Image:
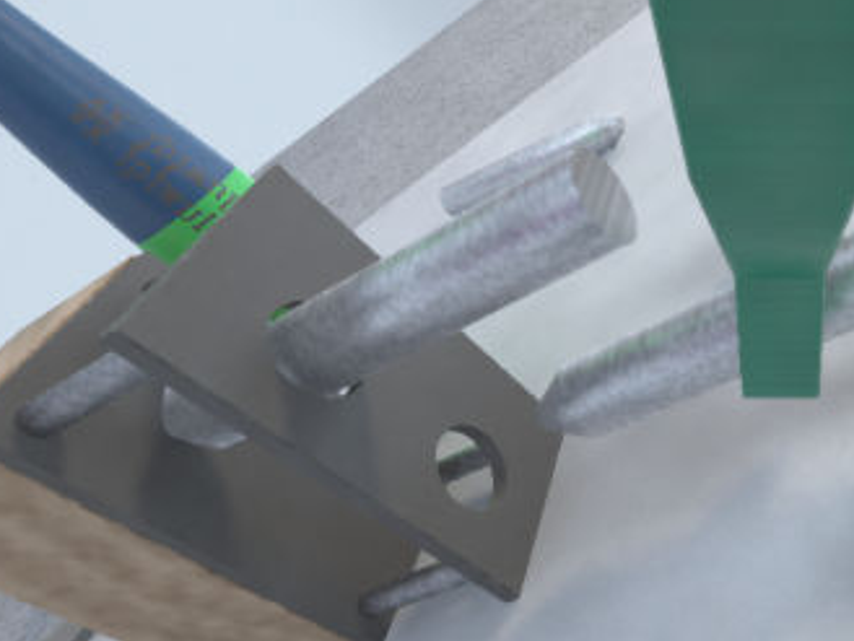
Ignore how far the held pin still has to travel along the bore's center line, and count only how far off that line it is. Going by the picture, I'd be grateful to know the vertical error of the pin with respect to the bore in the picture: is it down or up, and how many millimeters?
Up, 2.7 mm
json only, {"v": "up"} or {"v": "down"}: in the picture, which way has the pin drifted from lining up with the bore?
{"v": "up"}
